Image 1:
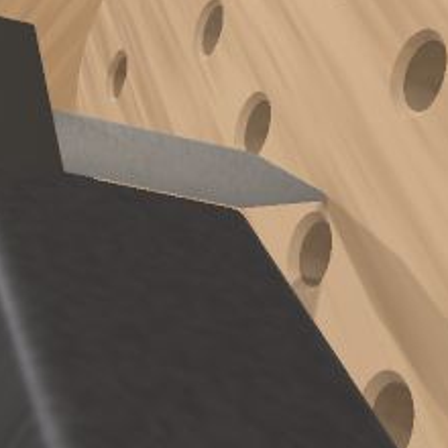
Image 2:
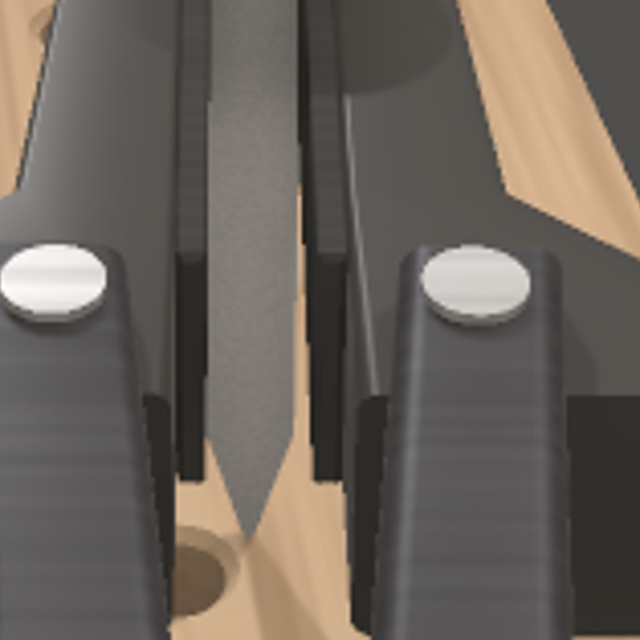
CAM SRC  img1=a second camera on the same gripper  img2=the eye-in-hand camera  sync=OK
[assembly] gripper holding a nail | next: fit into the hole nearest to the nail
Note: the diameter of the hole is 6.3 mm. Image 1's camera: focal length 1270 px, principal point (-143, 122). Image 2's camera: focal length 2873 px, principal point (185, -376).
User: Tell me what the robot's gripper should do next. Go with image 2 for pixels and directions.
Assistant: Shift the nail 5 mm left and 3 mm to the near side. Then push it straight in.
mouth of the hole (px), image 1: (308, 252)
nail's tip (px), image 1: (322, 196)
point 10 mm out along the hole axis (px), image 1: (211, 231)
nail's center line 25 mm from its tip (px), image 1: (76, 143)
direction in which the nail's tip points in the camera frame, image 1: [0.96, 0.20, 0.18]
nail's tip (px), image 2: (248, 532)
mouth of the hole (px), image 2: (173, 570)
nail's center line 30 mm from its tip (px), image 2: (252, 122)
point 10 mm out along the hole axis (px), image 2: (169, 436)
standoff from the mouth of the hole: 0 mm
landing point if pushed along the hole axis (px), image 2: (248, 534)
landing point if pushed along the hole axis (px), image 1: (324, 197)
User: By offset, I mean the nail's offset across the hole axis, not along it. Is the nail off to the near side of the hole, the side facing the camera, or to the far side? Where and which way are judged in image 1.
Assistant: near
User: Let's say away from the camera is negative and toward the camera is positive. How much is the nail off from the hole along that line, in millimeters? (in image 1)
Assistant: +1 mm
